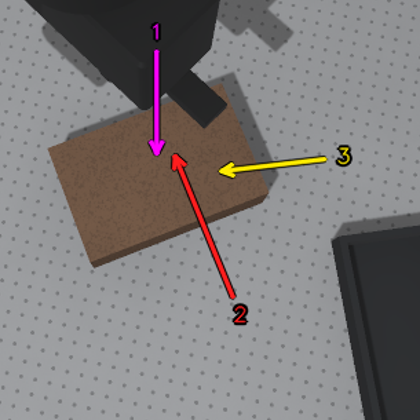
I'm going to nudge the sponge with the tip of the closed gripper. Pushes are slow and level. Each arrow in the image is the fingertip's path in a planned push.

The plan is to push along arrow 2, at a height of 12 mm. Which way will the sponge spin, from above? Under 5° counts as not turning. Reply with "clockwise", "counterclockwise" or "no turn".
counterclockwise
